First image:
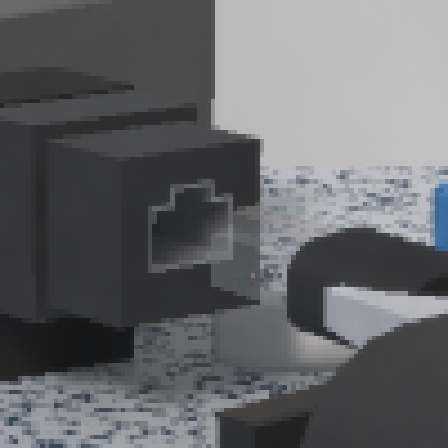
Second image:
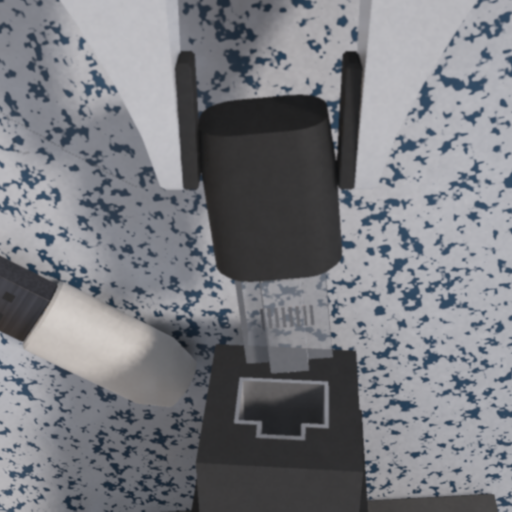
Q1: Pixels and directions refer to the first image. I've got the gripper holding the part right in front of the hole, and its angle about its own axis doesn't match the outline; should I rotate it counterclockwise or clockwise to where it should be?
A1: Rotate it 3.5° clockwise.
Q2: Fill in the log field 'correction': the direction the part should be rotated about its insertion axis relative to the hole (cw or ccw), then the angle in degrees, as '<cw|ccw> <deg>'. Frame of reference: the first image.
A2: cw 3.5
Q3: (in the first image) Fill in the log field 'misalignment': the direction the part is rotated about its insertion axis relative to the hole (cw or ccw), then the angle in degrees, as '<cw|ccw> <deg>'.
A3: ccw 3.5
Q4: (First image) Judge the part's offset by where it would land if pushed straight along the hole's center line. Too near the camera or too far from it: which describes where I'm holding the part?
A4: Too near the camera.
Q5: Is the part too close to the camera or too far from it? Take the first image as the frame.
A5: Too close
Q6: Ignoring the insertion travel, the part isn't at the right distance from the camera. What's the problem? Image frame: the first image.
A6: It's too close to the camera.
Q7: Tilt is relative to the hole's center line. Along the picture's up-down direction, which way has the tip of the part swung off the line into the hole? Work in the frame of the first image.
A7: Upward
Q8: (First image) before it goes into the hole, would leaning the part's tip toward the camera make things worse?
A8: yes
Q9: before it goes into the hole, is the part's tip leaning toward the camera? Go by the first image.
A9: yes
